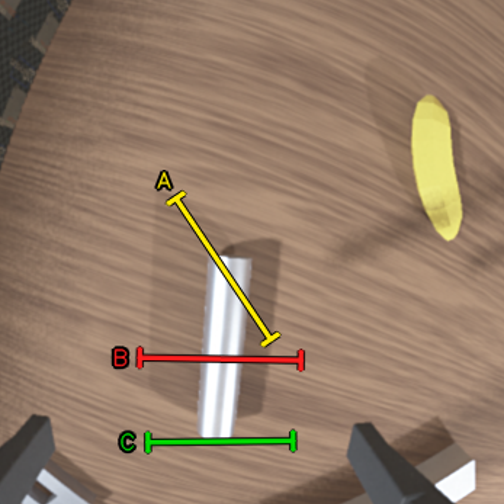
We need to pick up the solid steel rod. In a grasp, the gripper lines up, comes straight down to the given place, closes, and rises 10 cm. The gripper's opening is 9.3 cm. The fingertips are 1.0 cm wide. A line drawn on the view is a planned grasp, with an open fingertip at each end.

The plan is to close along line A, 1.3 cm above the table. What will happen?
It slips out as the fingers close.
